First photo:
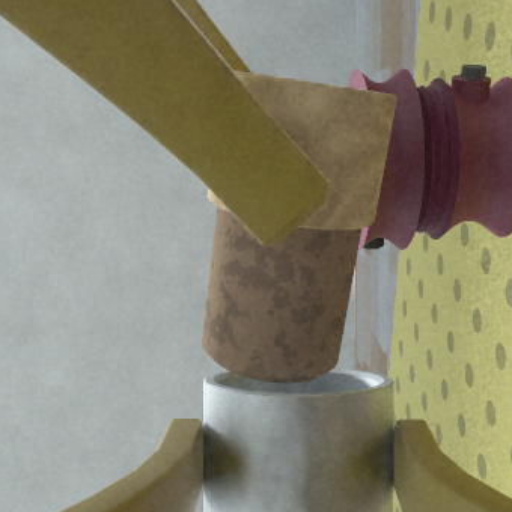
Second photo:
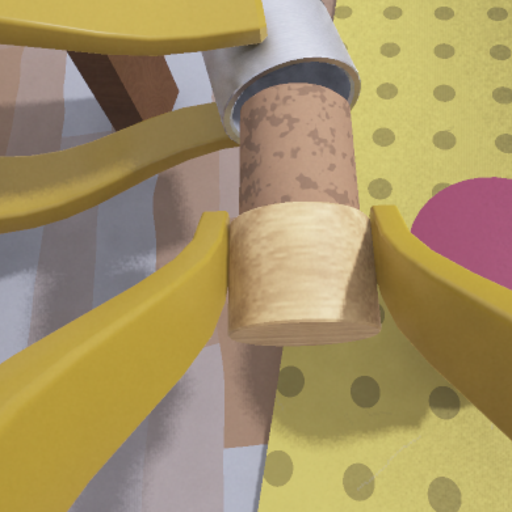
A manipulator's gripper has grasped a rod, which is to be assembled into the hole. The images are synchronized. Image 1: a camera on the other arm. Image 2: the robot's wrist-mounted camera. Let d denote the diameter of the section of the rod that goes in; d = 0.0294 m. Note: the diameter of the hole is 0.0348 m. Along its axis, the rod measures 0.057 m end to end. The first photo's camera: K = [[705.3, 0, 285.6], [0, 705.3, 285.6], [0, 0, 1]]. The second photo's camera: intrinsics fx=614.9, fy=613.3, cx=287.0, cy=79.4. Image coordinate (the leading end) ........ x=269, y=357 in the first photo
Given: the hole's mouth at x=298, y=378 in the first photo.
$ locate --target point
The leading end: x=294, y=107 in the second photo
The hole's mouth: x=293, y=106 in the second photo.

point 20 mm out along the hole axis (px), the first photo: x=298, y=285
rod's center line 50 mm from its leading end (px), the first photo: x=304, y=120
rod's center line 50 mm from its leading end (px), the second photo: x=303, y=301
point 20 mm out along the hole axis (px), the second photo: x=316, y=165
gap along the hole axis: 5 mm
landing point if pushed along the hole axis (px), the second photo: x=289, y=94
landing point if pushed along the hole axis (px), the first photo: x=269, y=378
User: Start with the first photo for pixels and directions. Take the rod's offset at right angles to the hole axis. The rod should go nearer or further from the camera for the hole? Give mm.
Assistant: Further, 1 mm.
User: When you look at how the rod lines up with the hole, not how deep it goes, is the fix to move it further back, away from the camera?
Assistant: Yes
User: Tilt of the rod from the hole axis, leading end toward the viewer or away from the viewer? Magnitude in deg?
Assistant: away, 16°
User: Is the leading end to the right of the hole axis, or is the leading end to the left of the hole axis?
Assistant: left
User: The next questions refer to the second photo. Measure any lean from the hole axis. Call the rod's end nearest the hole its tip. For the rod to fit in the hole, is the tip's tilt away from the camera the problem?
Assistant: No
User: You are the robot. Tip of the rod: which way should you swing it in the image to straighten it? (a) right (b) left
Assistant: b
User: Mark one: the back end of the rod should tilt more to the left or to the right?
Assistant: right
